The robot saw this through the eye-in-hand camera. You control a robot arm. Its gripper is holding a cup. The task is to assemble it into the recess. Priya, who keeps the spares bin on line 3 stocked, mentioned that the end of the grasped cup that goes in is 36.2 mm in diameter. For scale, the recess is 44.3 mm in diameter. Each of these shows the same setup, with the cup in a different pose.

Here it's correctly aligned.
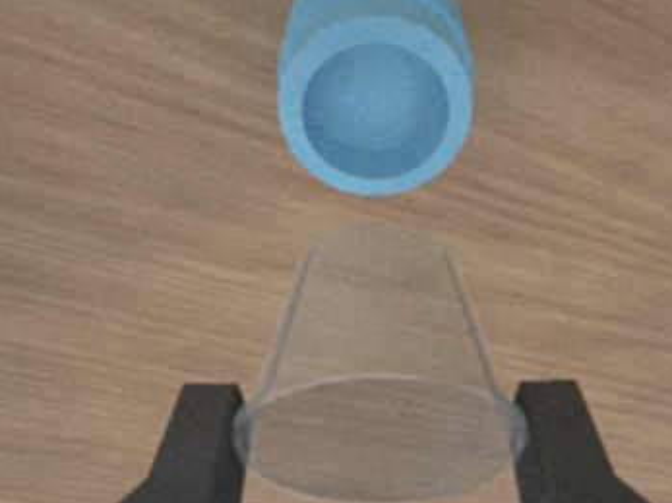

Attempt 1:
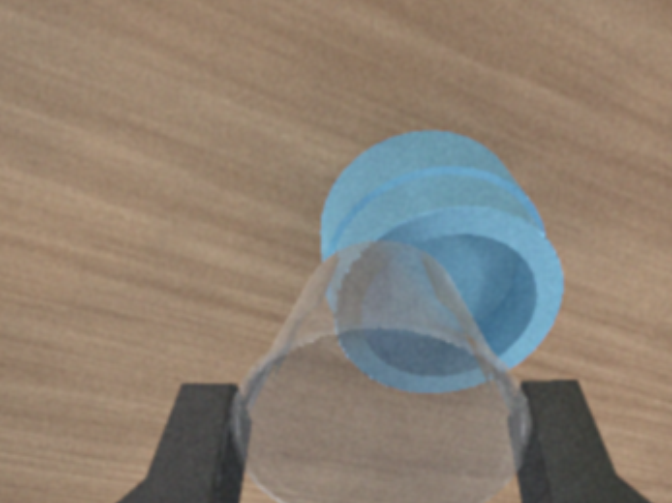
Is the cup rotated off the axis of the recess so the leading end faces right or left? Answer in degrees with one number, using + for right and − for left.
6
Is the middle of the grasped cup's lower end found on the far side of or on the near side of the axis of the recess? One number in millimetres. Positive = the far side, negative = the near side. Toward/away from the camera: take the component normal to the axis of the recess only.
-10
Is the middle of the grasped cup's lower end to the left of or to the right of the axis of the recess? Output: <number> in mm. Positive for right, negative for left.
-16
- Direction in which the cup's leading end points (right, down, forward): [0.02, -0.58, 0.81]

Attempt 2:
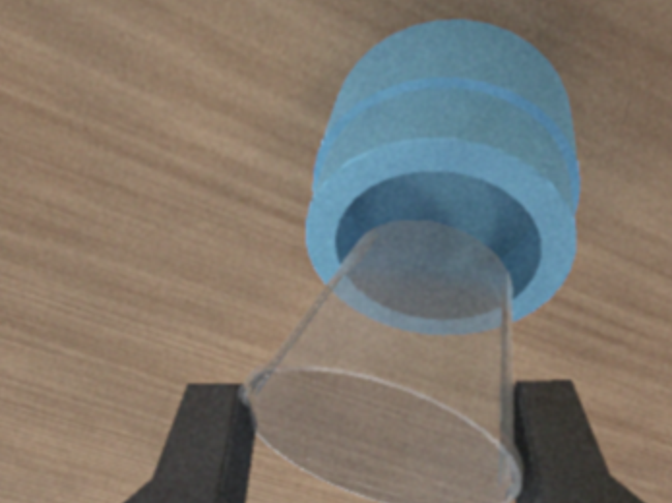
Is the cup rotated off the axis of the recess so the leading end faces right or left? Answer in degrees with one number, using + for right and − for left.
9
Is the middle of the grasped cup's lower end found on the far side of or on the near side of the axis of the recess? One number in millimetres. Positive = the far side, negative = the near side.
5
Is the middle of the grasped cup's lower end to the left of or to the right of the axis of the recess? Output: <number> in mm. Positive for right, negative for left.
-1
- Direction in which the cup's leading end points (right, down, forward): [0.30, -0.76, 0.57]

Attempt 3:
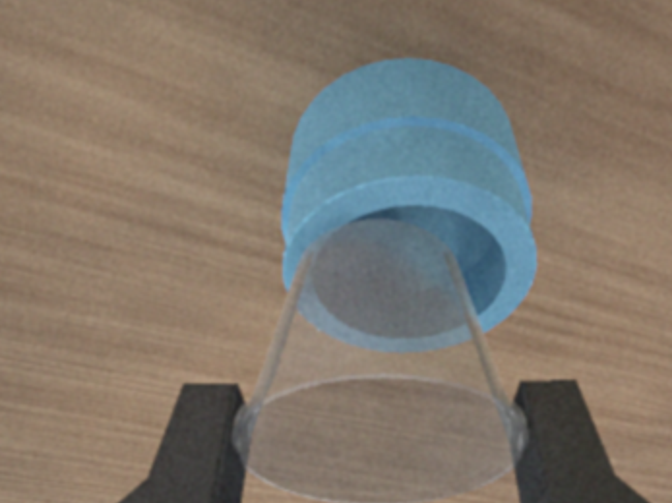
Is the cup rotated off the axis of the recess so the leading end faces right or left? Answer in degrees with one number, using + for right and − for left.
0
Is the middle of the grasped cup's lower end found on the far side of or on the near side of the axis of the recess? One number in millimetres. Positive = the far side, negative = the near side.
-3
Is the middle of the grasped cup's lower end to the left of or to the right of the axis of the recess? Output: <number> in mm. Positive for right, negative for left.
-7
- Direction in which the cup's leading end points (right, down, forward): [0.00, -0.78, 0.62]
